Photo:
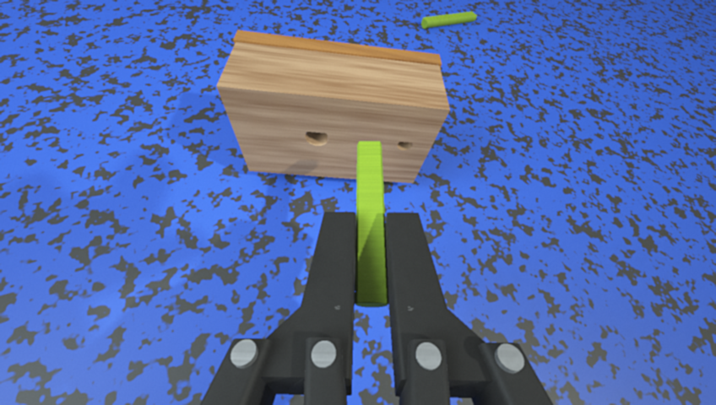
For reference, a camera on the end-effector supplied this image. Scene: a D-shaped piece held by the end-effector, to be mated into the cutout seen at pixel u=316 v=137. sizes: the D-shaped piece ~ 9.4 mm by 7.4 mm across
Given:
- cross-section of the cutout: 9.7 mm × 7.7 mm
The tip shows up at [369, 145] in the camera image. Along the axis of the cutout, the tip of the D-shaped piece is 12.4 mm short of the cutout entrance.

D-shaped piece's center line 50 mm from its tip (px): [371, 275]
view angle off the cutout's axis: 46°
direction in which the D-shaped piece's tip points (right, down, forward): [0.01, -0.86, 0.51]
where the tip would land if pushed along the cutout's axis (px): [369, 123]
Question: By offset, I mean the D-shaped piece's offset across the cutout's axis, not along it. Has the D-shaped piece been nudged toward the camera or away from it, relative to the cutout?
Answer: Toward it
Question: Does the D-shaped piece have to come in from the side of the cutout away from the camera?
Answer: No
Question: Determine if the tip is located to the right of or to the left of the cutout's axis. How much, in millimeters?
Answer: right, 22 mm
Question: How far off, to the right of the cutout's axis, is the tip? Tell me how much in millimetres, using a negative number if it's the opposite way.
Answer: 22
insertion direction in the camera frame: [0.01, -0.86, 0.51]
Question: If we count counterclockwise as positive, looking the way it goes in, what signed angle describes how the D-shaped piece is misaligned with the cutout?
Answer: 7°
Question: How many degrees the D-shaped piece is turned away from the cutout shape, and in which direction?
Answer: 7° counterclockwise
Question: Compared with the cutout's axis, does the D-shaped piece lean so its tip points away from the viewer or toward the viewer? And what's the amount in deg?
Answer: 0°
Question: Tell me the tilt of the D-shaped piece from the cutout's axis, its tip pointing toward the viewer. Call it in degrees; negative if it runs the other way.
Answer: 0
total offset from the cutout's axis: 24 mm
